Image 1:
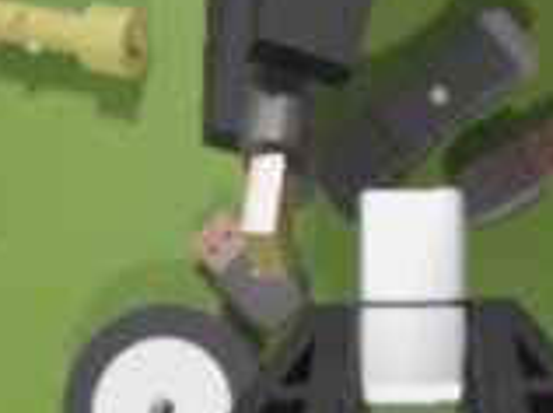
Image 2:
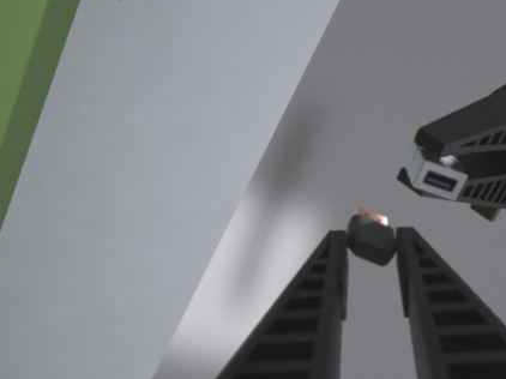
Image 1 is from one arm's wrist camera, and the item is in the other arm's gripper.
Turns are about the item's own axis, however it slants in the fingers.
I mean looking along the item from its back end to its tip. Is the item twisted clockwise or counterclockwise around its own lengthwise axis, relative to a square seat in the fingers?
Clockwise
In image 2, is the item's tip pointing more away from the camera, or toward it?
Away
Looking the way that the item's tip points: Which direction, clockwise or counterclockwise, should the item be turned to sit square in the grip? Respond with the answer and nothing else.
Counterclockwise
